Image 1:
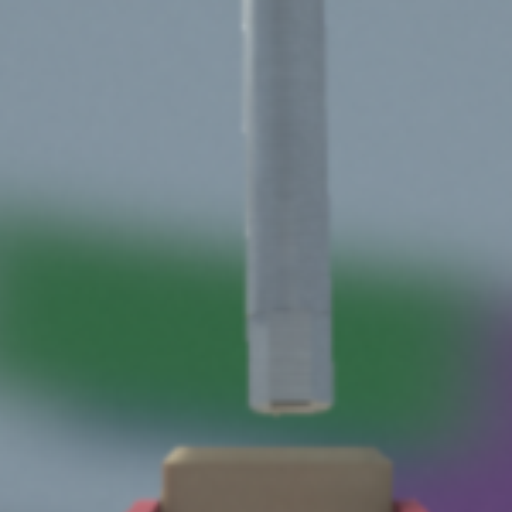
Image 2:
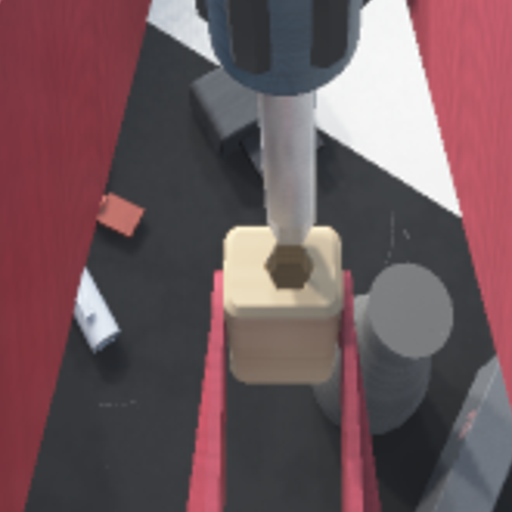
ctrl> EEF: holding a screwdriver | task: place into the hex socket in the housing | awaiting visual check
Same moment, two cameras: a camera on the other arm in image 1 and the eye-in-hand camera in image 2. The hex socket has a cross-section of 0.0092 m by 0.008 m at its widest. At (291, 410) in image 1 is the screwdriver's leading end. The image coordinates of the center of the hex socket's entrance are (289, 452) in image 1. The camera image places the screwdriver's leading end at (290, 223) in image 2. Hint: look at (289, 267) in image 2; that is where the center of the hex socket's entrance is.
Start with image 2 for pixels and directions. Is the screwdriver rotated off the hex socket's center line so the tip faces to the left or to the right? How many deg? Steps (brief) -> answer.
Tip at (290, 223)
50 mm back along its center line: (286, 102)
If it were straight, that would be at (292, 102)
The difference has a component of 6.1 px to the left
At about 6.51 px/mm, that's 6.1 / 6.51 = 0.9 mm
Its tail end leans asin(0.9 / 50) = 1° that way, so its tip points to the right
Answer: 1° right
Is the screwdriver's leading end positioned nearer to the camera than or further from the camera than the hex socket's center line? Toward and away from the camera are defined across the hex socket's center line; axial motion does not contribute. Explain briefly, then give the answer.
Image 2: tip at (290, 223), hex socket at (289, 267)
Image 1: tip at (291, 410), hex socket at (289, 452)
Let g be the gap along the axis, d the offset away from image 2's camera, and s the offset to the right in image 2
s ≈ 0.0 mm
In image 2 it looks 7.3 mm out along the axis: 0.31 g + 0.95 d = 7.3
In image 1 it looks 4.5 mm out along the axis: 1.0 g - 0.07 d = 4.5
Solving: g = 4.9 mm, d = 6.1 mm
Answer: Further
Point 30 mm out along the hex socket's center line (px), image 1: (289, 159)
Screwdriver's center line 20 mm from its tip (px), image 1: (287, 224)
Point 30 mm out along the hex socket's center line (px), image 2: (290, 205)
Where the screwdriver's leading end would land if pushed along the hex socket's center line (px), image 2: (290, 233)
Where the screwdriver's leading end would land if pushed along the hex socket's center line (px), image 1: (291, 456)
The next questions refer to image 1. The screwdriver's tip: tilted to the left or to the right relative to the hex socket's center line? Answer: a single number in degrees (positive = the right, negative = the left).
1
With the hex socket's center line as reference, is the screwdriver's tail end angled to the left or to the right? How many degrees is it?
1° left
